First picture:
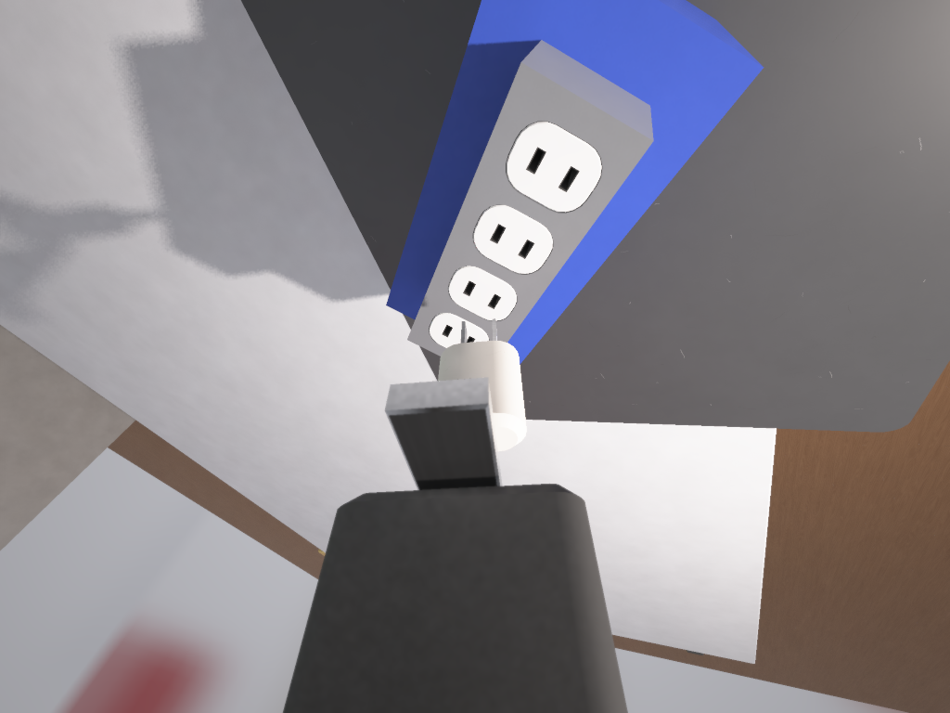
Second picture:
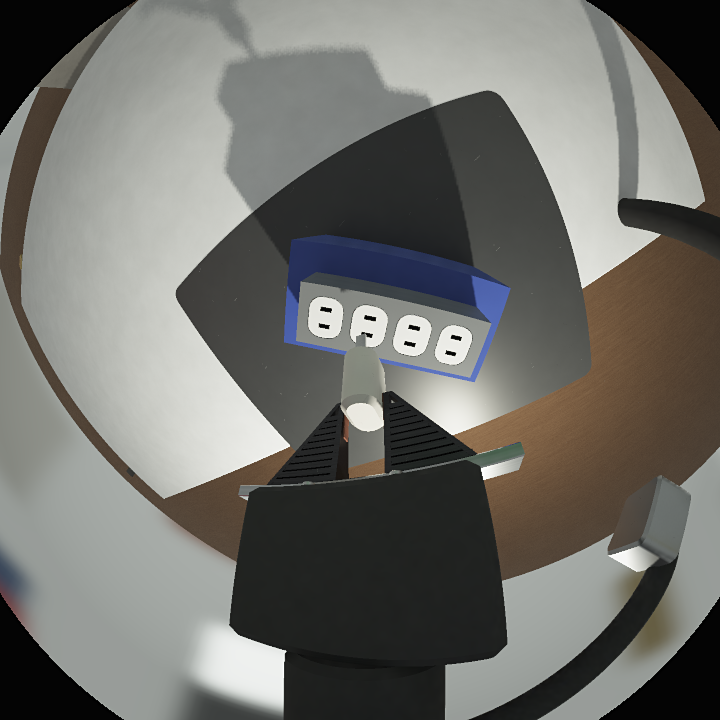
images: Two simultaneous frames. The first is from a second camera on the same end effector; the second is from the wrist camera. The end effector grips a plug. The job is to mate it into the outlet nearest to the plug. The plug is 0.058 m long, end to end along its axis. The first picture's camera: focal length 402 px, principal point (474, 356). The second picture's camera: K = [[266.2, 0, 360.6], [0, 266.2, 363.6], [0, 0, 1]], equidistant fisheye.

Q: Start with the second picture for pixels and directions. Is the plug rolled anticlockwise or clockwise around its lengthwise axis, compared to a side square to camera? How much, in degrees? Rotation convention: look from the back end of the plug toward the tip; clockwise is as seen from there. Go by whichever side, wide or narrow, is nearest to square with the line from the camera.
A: Anticlockwise, 20 deg
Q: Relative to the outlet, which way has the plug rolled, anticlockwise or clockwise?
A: Anticlockwise
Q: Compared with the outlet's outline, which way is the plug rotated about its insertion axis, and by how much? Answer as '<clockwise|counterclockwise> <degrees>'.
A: counterclockwise 29
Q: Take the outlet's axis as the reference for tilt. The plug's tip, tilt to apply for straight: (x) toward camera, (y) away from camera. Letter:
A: y
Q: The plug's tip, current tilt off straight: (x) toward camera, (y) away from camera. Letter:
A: x
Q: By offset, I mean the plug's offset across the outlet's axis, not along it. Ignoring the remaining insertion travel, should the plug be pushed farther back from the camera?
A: No.
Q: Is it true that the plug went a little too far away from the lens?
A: Yes
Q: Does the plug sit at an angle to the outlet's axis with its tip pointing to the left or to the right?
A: Left
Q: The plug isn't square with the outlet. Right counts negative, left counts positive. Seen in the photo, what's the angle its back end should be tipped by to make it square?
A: 9°
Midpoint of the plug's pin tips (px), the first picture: (479, 325)
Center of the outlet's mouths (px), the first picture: (481, 295)
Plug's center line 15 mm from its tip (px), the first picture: (479, 349)
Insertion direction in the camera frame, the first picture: [0.27, -0.70, 0.67]
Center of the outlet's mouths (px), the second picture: (368, 326)
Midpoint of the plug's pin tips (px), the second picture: (364, 342)
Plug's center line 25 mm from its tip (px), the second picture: (364, 370)
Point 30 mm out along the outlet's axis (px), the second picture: (363, 344)
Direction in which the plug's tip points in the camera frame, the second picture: [0.01, -0.68, 0.73]
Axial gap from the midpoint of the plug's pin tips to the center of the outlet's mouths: 18 mm
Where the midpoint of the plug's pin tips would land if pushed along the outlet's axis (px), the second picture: (367, 331)
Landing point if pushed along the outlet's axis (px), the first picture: (489, 299)
